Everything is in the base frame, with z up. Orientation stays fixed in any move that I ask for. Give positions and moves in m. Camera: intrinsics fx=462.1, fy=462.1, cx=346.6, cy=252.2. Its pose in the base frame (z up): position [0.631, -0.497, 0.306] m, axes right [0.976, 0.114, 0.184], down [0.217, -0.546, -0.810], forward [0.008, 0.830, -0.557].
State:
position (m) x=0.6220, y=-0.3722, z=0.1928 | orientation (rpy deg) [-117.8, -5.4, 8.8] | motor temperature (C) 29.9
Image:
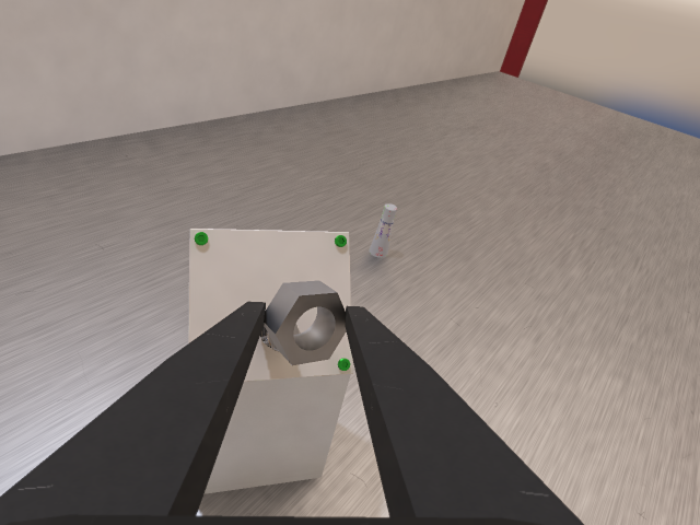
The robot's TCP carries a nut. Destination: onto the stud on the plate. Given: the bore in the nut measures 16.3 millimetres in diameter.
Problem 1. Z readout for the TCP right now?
0.1928
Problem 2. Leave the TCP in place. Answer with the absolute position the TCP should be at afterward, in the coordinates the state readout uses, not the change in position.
x=0.6220, y=-0.3722, z=0.1928
